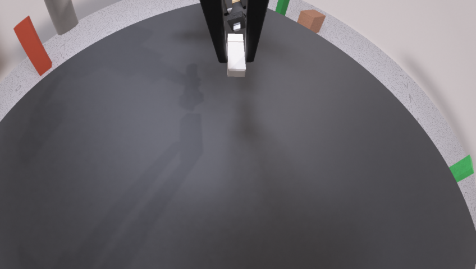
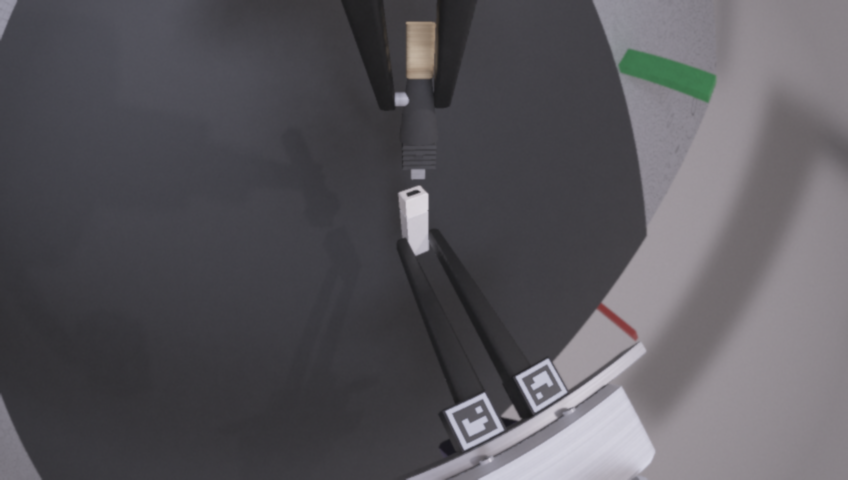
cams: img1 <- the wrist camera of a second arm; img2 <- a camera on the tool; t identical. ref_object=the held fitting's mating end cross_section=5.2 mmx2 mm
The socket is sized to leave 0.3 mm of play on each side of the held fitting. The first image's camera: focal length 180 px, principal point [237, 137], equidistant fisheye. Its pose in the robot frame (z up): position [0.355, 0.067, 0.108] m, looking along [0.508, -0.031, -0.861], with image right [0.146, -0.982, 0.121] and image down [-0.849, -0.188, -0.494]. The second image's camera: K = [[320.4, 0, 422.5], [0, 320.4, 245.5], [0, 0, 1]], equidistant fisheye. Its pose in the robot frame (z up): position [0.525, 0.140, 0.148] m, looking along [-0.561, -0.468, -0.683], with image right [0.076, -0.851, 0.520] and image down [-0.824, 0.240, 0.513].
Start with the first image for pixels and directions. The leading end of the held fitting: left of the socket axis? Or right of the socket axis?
right

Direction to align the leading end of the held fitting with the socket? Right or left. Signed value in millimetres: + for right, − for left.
-1.9

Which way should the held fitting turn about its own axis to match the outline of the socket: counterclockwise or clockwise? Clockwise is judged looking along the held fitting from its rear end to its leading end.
counterclockwise

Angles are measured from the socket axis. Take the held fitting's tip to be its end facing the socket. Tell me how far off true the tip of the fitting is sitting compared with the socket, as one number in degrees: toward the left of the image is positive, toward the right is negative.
2°

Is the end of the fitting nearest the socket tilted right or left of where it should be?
left

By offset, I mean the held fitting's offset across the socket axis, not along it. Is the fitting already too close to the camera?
Yes
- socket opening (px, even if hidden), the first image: [234, 37]
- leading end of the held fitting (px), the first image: [237, 29]
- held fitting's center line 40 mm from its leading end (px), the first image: [237, 5]
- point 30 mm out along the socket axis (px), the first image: [234, 16]
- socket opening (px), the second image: [413, 192]
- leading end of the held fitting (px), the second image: [417, 177]
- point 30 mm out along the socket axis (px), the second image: [409, 126]
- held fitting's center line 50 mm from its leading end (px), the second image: [420, 50]
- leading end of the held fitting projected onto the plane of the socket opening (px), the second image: [418, 193]
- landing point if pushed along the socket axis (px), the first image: [237, 35]
